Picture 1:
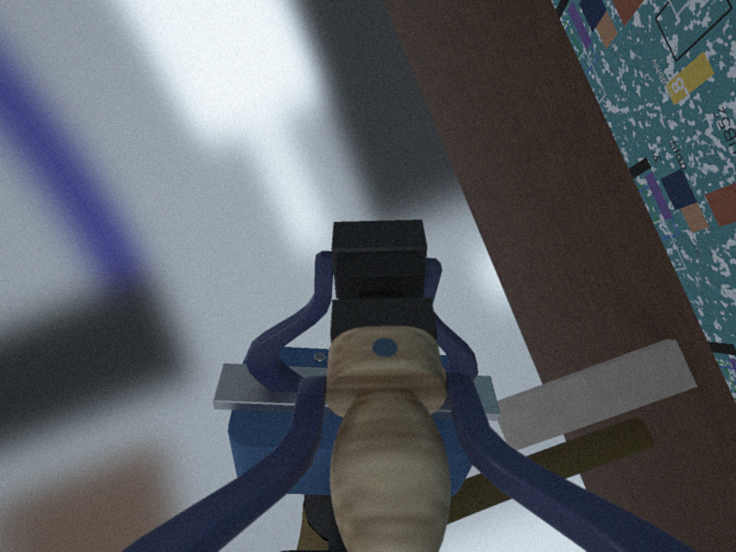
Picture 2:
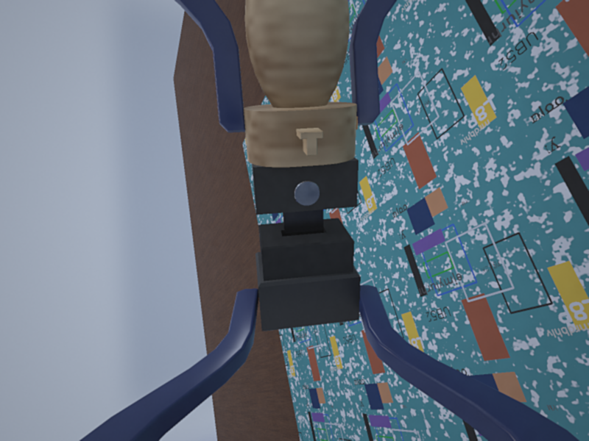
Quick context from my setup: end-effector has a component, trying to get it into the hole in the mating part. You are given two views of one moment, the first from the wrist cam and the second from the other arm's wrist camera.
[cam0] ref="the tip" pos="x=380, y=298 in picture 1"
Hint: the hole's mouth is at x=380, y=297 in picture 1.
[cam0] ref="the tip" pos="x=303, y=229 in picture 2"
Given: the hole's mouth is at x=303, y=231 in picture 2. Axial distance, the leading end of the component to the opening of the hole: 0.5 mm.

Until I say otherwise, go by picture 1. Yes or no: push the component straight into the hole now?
Yes. It's lined up and straight, so guide it straight in.
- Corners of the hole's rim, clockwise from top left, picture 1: x=358, y=292, x=402, y=291, x=402, y=302, x=359, y=303
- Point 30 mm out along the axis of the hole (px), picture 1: x=385, y=390
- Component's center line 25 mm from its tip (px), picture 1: x=384, y=373
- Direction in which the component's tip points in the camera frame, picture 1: [-0.01, -0.64, 0.77]
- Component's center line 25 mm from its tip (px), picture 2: x=300, y=133
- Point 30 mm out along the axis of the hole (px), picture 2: x=300, y=113
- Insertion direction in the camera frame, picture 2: [0.03, 0.92, 0.38]
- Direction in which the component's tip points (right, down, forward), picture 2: [0.03, 0.92, 0.38]
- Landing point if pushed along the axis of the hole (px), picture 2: x=303, y=231
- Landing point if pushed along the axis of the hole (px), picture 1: x=380, y=297
